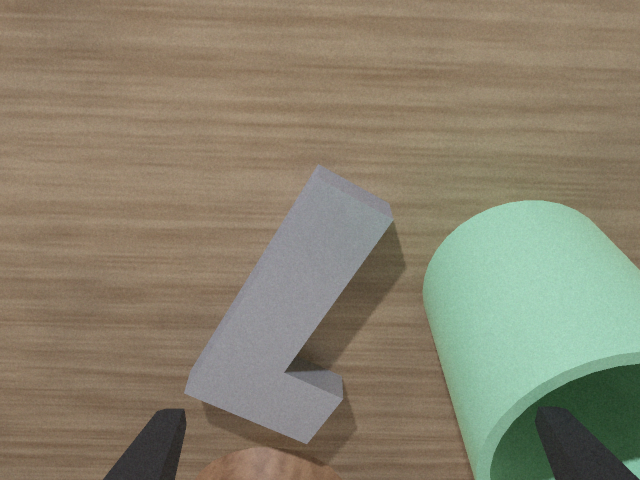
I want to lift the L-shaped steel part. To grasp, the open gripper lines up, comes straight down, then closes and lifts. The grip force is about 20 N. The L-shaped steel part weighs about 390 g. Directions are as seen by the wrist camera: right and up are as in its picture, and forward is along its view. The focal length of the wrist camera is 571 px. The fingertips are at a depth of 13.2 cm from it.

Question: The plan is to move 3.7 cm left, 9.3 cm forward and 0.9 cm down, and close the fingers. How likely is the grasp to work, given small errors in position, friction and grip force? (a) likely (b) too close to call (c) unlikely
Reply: b

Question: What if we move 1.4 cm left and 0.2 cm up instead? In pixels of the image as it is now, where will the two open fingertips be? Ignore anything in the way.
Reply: [122, 407] and [474, 405]

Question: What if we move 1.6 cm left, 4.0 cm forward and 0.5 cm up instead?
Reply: [164, 358] and [433, 356]

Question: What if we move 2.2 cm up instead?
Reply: [185, 320] and [536, 318]

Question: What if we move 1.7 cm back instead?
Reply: [165, 442] and [568, 440]

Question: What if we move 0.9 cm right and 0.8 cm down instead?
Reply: [222, 449] and [573, 447]

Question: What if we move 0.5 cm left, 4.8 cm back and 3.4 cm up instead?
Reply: [73, 286] and [624, 284]
